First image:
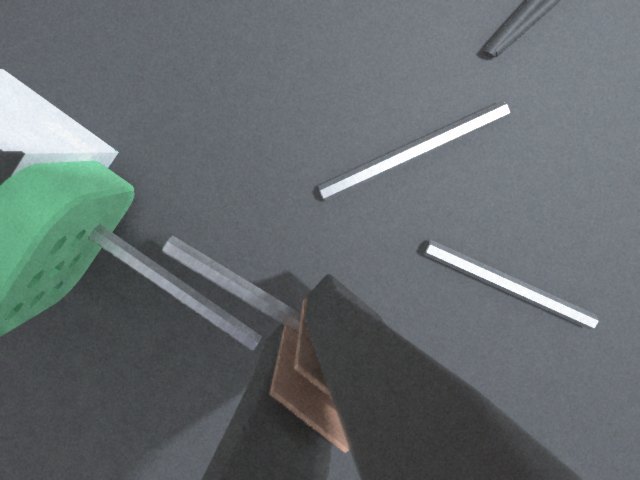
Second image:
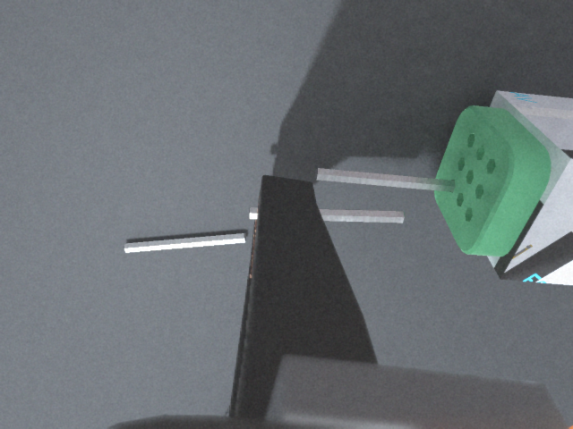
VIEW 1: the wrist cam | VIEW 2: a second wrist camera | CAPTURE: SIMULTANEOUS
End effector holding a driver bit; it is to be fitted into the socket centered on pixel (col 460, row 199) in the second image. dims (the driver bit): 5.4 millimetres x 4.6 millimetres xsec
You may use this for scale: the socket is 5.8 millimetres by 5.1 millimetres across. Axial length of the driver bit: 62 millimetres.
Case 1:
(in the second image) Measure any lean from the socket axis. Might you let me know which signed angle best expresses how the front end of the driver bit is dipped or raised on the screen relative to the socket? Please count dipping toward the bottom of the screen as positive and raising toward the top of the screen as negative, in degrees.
-3°
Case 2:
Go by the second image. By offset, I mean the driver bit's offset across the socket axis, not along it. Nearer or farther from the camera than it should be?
farther
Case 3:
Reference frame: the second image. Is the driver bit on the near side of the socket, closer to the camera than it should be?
No
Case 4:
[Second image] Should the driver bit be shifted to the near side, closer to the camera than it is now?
Yes
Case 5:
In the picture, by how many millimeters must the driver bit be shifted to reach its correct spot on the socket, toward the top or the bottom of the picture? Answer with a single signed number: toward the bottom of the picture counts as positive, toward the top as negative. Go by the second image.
-9 mm
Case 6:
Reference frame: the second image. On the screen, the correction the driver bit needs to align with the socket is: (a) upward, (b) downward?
(a) upward
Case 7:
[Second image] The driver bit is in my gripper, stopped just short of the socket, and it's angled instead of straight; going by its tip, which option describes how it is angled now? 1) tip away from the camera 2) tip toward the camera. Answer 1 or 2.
2
